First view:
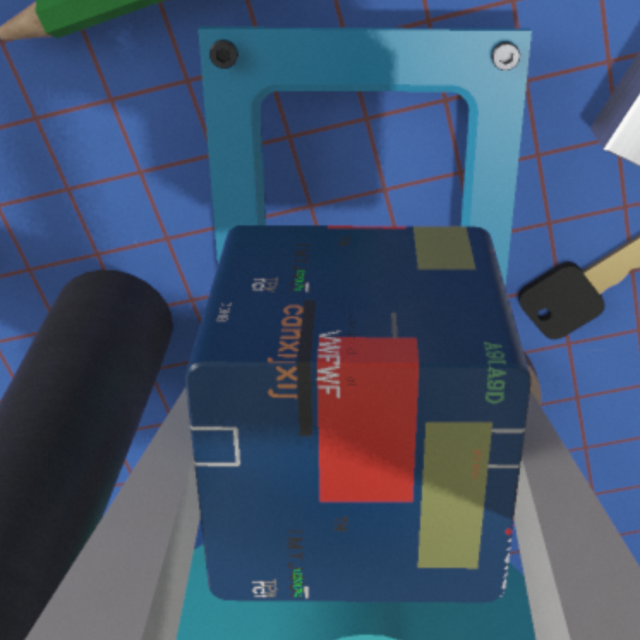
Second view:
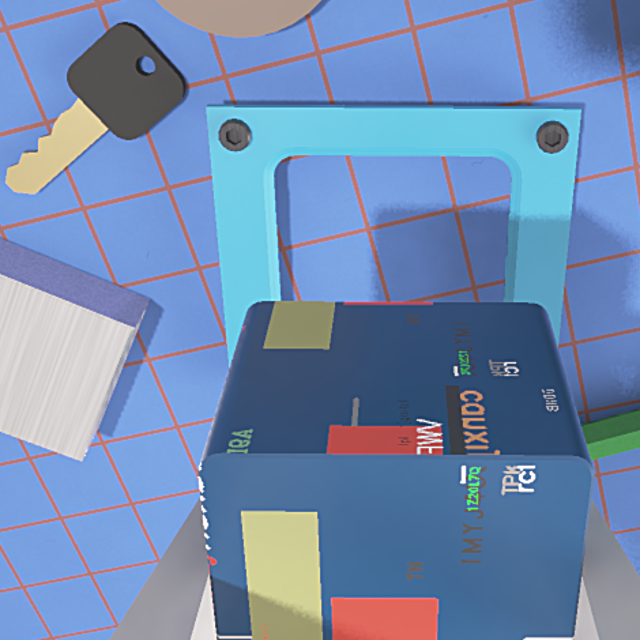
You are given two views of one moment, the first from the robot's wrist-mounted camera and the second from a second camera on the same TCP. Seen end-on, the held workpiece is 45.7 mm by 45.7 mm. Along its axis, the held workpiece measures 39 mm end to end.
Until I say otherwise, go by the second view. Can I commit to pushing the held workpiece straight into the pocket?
Yes. It's lined up and straight, so guide it straight in.
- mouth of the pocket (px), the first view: (363, 189)
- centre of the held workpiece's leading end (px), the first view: (358, 335)
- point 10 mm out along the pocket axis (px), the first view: (364, 207)
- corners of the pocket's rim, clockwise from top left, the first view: (258, 92), (471, 93), (458, 276), (267, 275)
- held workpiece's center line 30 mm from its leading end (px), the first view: (357, 449)
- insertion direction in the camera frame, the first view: [0.01, -0.47, 0.88]
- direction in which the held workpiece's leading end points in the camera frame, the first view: [0.01, -0.47, 0.88]
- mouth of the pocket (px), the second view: (392, 267)
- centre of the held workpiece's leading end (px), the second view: (396, 427)
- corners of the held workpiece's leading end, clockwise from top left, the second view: (244, 299), (550, 301), (528, 539), (262, 537)
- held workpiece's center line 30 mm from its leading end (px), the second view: (395, 555)
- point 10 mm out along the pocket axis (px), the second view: (391, 287)
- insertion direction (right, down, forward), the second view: [0.01, -0.47, 0.88]
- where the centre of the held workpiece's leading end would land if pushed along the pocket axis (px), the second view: (397, 265)
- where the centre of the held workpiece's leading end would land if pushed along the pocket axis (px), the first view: (359, 191)
